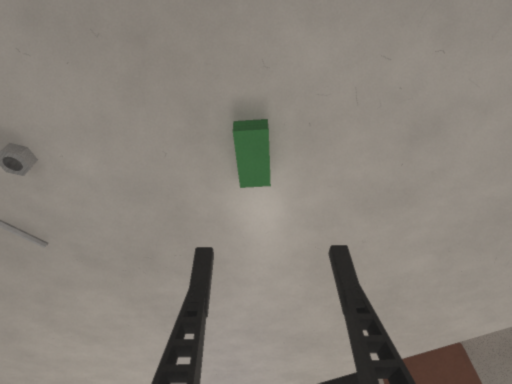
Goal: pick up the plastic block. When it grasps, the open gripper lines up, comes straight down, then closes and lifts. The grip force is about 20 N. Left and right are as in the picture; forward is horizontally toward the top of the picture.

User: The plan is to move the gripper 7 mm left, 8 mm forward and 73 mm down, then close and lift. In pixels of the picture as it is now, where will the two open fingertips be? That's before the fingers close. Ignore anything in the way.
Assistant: (211, 154) and (298, 153)

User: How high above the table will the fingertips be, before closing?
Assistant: 14 mm

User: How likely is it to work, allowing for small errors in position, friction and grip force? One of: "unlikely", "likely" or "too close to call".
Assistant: too close to call
